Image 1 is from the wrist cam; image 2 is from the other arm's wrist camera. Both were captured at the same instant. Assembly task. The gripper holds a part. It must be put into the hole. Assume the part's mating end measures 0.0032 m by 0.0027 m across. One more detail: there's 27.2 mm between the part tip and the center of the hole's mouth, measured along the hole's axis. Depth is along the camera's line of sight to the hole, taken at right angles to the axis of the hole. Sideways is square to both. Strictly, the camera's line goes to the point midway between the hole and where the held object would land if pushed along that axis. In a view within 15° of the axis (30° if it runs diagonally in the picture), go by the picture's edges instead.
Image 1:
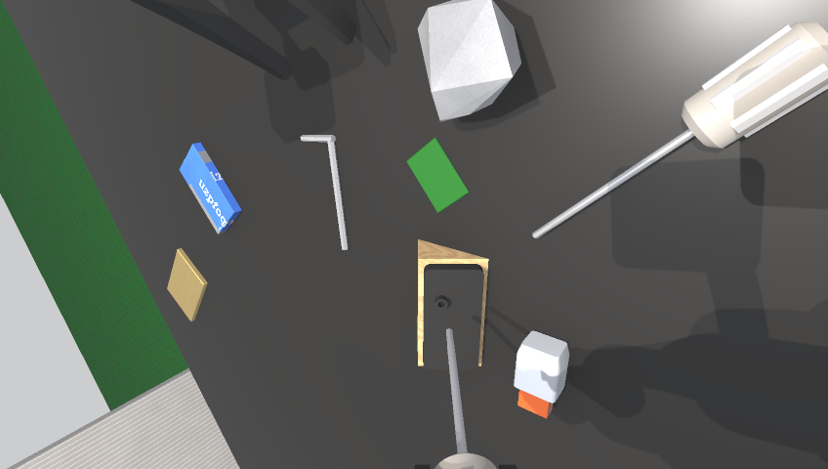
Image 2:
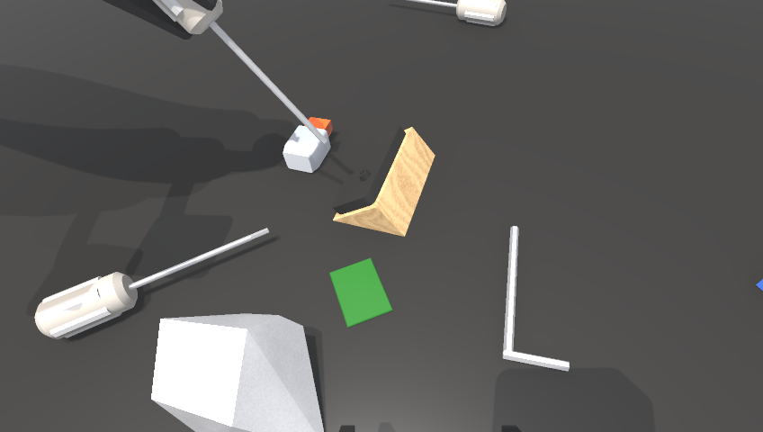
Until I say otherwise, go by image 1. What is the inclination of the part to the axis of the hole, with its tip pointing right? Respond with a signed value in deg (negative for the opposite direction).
0
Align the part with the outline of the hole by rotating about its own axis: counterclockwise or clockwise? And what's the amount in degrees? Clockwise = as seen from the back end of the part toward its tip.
Unclear from this view: probably between 11° clockwise and 33° counterclockwise. A closer look or another angle would help.
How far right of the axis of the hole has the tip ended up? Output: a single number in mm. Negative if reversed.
2.3
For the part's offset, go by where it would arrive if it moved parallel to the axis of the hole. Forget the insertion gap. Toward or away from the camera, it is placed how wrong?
Too much toward the camera
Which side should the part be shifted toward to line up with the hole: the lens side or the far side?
the far side
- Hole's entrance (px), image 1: [441, 304]
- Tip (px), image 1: [449, 330]
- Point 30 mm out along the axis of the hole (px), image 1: [445, 338]
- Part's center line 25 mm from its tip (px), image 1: [452, 365]
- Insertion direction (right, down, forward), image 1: [0.01, -0.36, 0.93]
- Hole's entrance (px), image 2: [362, 172]
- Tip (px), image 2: [325, 142]
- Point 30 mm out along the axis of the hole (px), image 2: [325, 134]
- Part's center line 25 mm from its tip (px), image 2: [291, 107]
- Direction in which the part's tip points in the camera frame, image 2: [0.62, 0.63, 0.48]
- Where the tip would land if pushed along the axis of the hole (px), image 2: [358, 176]
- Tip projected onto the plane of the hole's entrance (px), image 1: [445, 300]
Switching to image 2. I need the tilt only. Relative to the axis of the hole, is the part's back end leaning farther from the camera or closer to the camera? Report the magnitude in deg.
0°
